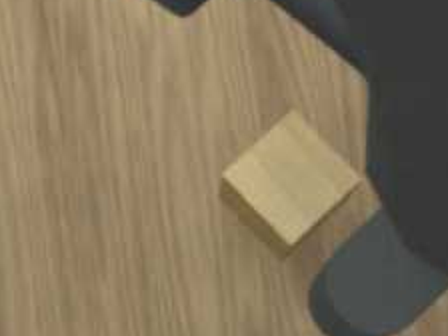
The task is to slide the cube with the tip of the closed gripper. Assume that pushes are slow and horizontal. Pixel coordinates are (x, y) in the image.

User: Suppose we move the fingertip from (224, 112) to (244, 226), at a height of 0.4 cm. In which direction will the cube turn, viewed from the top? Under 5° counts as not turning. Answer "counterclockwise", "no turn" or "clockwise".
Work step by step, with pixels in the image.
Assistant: In the image, it goes mostly down.
The center of mass is at (287, 188). Projected to the push's height, it's at (283, 196).
The push's line passes left of the center of mass.
Pushing down, left of the center of mass, turns it counterclockwise.
Answer: counterclockwise
